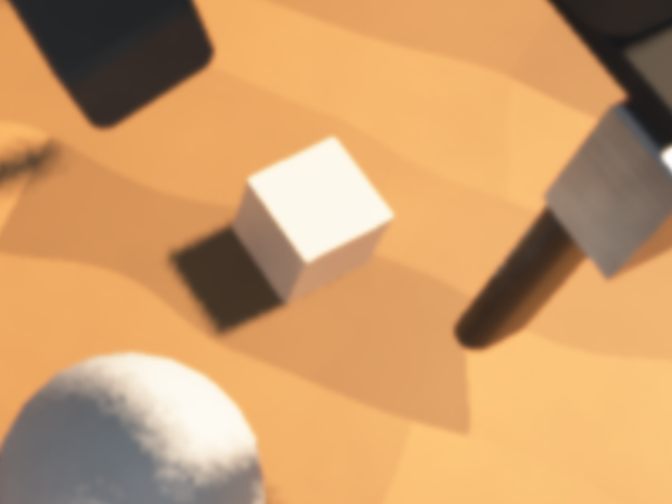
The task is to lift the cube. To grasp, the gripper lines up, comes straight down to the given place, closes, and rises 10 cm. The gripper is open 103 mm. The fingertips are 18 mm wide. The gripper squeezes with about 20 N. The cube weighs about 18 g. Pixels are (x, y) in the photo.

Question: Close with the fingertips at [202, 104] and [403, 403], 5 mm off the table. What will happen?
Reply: It's held firmly, and lifts cleanly.
